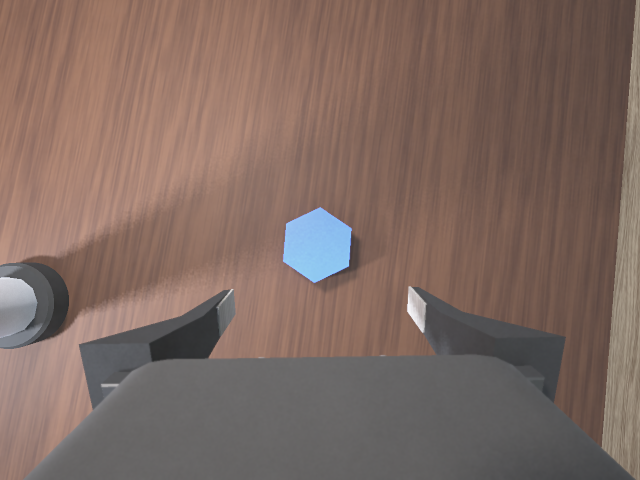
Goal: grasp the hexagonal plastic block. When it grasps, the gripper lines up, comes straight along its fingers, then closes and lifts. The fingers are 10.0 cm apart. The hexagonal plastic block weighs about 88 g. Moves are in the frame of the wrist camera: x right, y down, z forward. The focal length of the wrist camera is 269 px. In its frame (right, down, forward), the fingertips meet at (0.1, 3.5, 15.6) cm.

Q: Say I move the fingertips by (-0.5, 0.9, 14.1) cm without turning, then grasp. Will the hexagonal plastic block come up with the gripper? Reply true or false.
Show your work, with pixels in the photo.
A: Open fingertips: (271, 280) and (361, 278)
Their height above the table: 0.5 cm
Way in: clear.
The fingers overlap it by 1.9 cm from their tips.
They meet a corner or a slope.
That's too steep for friction to hold.
Answer: false
